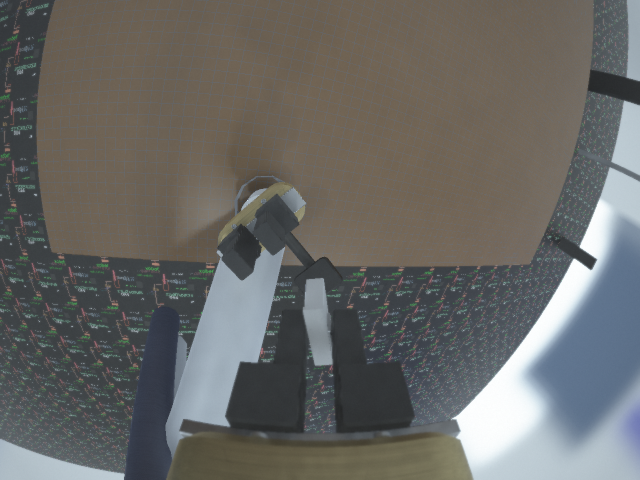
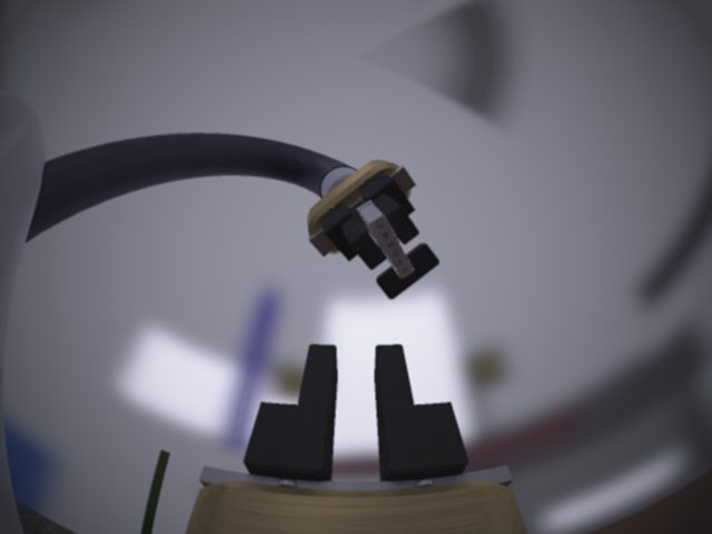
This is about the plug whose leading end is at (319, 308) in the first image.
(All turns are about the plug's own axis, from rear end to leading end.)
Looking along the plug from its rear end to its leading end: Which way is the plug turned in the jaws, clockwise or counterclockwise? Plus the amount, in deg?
6.4 degrees counterclockwise
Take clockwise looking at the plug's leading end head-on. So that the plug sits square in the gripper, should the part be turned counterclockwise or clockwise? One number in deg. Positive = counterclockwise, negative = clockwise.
6.4
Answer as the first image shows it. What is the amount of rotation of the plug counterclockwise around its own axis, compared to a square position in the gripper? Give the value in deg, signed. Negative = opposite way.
6.4
